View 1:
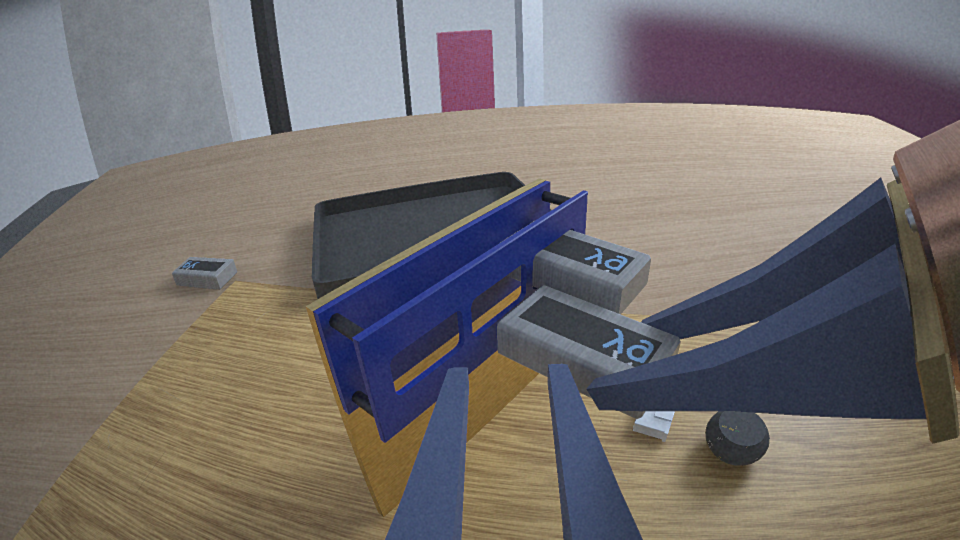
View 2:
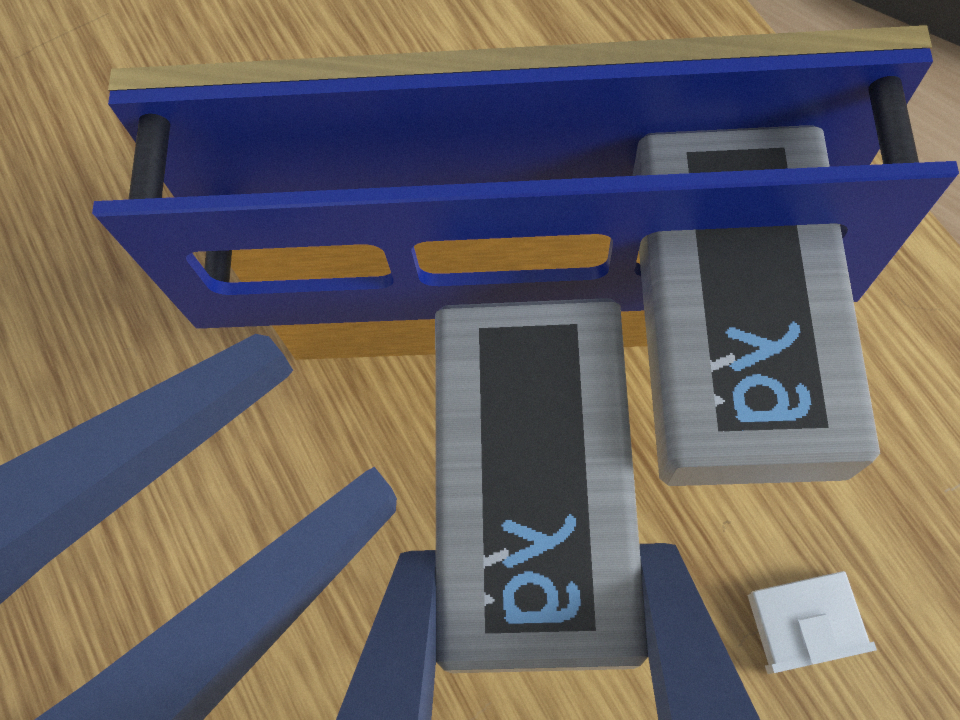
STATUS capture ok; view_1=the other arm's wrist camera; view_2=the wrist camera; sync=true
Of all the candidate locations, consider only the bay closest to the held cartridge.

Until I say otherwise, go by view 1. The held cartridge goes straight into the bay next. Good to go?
Not yet. Shift the held cartridge 3.4 mm up in the image and 6.2 mm towards the camera. Then guide it straight in.
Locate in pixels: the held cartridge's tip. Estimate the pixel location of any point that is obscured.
[520, 317]
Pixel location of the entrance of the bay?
[500, 299]
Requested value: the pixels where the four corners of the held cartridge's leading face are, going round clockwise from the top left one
[496, 323], [541, 286], [541, 312], [497, 350]
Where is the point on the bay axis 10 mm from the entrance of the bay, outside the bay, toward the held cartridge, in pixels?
[522, 308]
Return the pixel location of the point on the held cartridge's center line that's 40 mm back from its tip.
[612, 357]
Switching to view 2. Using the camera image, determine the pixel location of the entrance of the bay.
[512, 261]
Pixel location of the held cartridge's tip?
[527, 316]
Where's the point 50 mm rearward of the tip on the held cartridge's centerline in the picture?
[539, 608]
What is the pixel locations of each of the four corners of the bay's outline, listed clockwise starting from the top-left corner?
[408, 242], [614, 233], [607, 279], [421, 287]
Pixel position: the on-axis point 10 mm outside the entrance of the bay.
[514, 314]
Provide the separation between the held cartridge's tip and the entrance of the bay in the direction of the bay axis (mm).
7.5 mm
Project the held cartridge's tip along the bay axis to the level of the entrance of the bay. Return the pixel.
[526, 277]
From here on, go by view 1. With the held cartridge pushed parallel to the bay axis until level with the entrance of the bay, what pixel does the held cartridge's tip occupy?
[504, 310]
